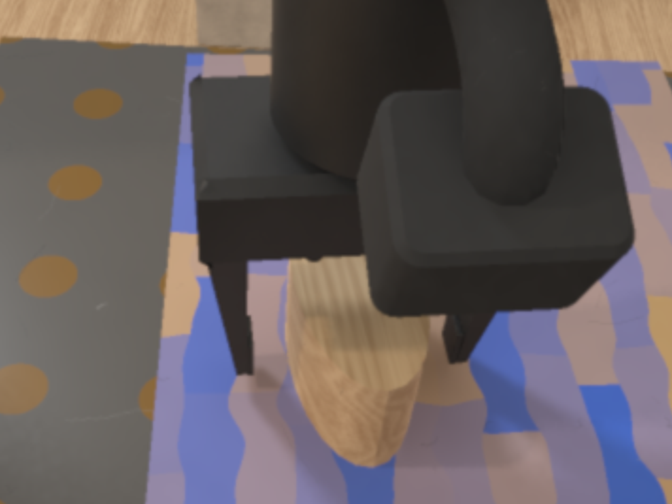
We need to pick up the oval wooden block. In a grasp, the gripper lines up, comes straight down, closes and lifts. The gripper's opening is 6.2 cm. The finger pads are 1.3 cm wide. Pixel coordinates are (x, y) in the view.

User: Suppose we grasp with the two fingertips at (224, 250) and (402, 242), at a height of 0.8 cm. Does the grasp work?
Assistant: No
